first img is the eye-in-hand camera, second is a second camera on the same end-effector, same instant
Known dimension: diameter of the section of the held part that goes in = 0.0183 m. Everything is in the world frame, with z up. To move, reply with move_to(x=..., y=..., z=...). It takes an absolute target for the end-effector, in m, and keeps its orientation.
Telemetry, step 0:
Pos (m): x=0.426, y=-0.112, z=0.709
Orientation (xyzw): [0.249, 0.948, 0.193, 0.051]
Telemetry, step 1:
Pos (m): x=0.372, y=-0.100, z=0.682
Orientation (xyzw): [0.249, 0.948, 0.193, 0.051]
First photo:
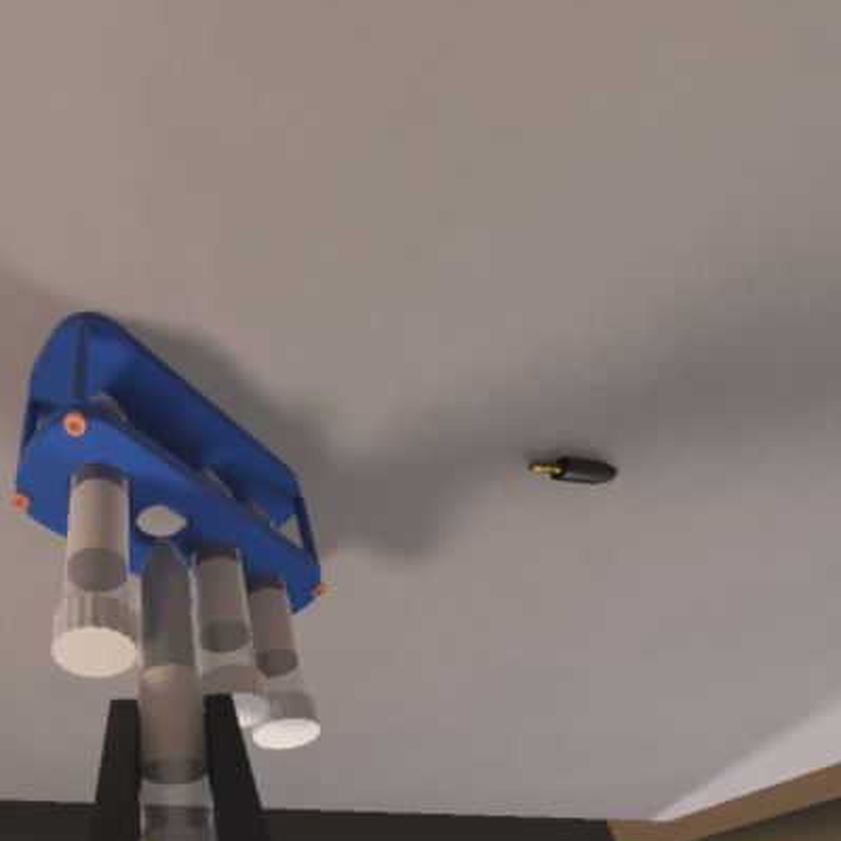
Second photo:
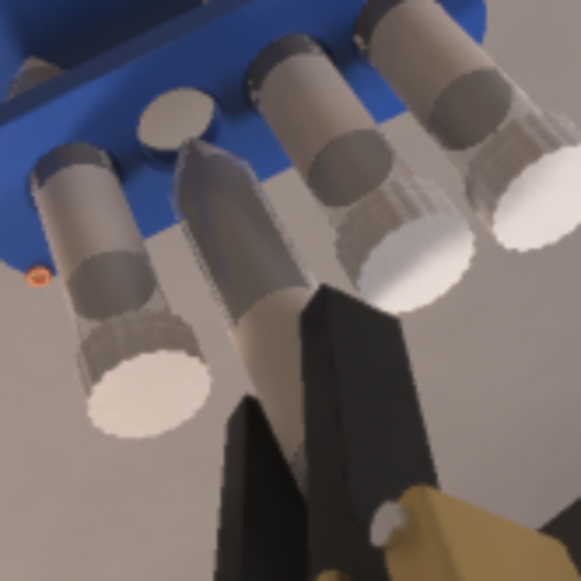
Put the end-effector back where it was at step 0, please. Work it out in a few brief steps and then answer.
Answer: Now at x=0.372, y=-0.100, z=0.682
Move by x=0.054, y=-0.012, z=0.027
x: 0.372 + 0.054 = 0.426
y: -0.100 - 0.012 = -0.112
z: 0.682 + 0.027 = 0.709
Answer: move_to(x=0.426, y=-0.112, z=0.709)
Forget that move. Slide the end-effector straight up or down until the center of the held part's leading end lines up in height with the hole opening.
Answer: move_to(x=0.372, y=-0.100, z=0.677)
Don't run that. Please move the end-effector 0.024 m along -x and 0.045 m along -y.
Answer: move_to(x=0.348, y=-0.145, z=0.682)
